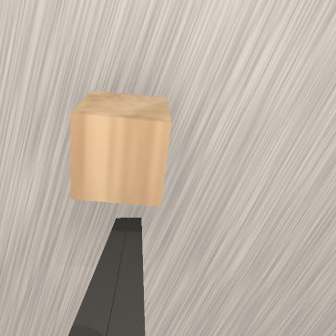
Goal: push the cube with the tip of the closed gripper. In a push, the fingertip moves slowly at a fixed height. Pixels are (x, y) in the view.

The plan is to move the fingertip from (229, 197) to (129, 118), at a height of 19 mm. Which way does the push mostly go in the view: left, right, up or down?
left

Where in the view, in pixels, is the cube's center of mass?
(123, 143)

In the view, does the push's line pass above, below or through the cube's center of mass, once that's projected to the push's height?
Above it

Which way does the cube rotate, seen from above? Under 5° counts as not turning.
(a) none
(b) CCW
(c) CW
b
